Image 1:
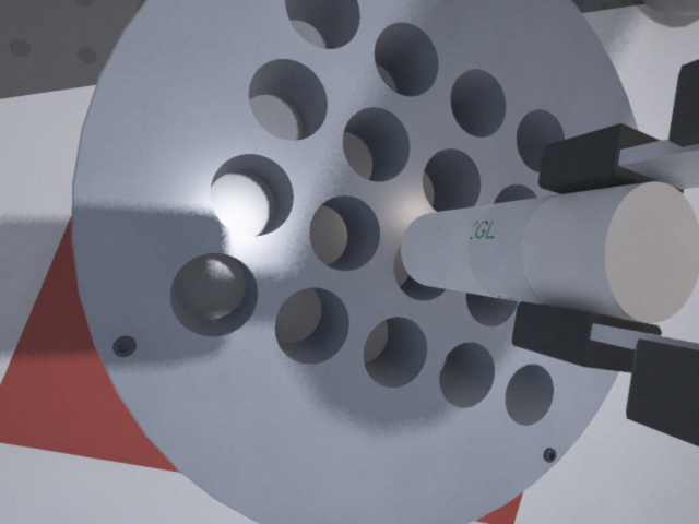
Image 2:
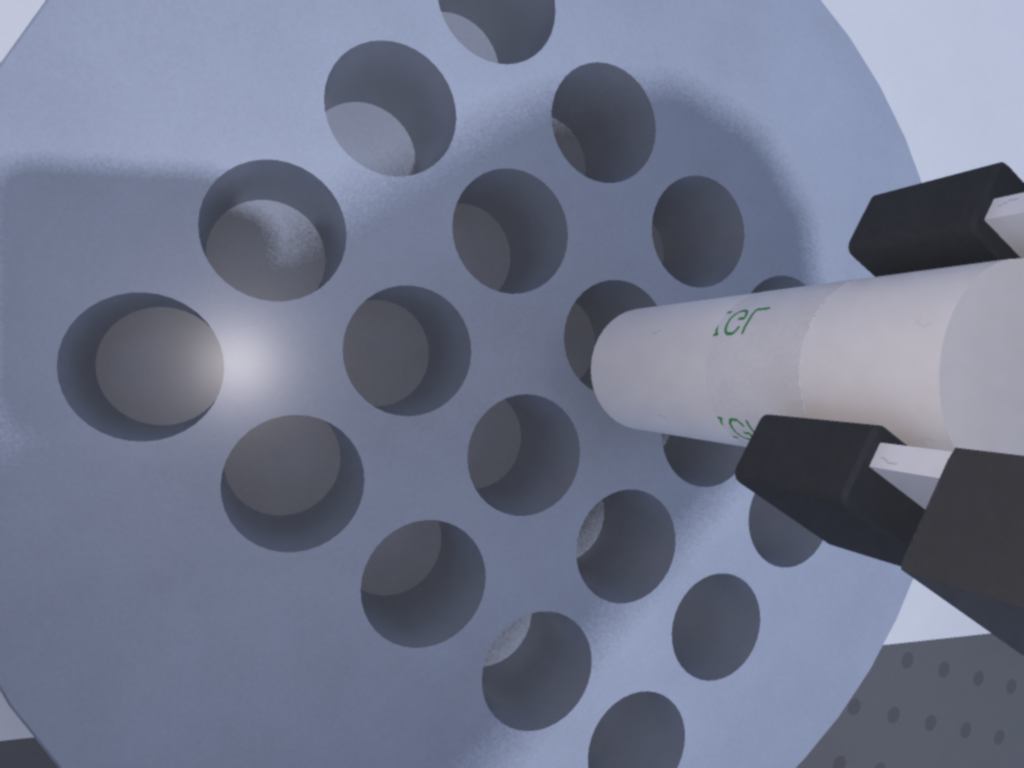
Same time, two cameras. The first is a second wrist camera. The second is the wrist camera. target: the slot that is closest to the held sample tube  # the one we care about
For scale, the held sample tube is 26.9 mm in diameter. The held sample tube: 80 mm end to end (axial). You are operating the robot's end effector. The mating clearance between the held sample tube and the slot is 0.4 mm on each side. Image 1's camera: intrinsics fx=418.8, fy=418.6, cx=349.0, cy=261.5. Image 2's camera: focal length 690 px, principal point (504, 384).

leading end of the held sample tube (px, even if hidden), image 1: (432, 249)
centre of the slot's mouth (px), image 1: (425, 266)
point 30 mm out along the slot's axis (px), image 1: (472, 269)
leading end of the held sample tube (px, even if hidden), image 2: (641, 369)
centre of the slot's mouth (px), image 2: (616, 338)
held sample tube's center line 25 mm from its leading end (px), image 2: (714, 370)
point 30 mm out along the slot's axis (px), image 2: (694, 333)
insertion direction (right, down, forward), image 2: [-0.36, -0.03, 0.93]
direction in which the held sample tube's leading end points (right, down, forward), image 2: [-0.36, -0.03, 0.93]
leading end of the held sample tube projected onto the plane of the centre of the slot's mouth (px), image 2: (618, 368)
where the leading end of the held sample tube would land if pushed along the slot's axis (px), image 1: (418, 249)

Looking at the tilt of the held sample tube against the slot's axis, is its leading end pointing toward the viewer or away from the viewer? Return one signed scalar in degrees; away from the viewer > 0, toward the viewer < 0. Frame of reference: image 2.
0

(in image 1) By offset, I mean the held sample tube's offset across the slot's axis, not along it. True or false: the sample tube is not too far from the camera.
True

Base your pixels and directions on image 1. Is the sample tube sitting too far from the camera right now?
No
